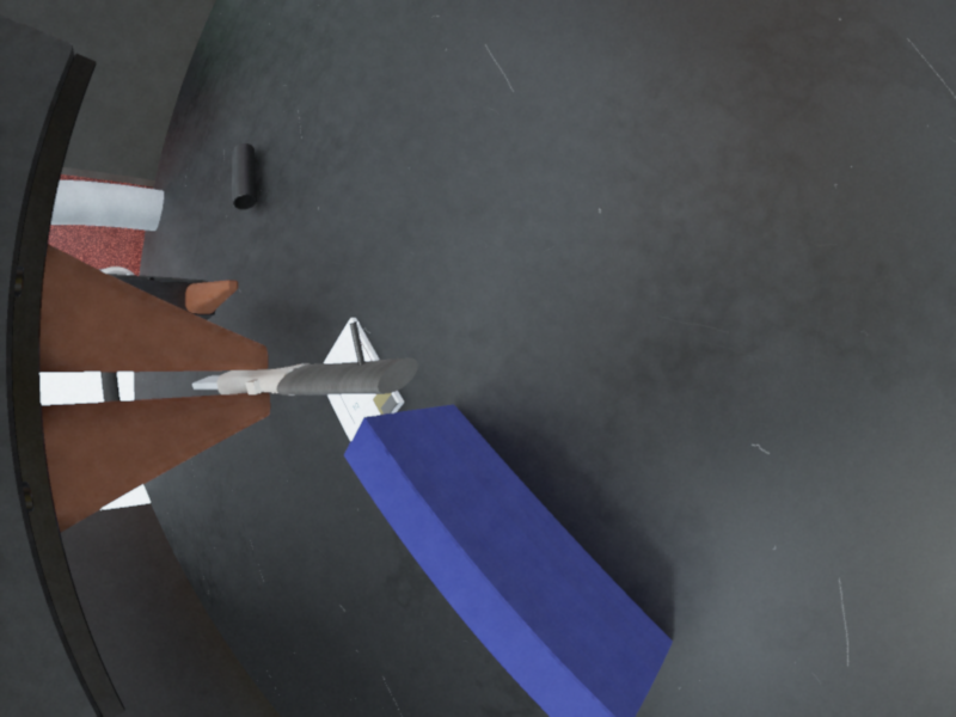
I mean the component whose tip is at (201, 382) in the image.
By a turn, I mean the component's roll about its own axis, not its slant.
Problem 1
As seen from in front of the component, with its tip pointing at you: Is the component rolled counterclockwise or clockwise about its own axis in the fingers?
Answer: Clockwise

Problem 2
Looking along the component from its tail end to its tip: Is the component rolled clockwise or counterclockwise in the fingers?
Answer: Counterclockwise

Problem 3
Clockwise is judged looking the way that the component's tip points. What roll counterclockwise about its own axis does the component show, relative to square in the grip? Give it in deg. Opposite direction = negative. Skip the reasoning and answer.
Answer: +17

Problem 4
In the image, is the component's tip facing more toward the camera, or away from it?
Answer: Away
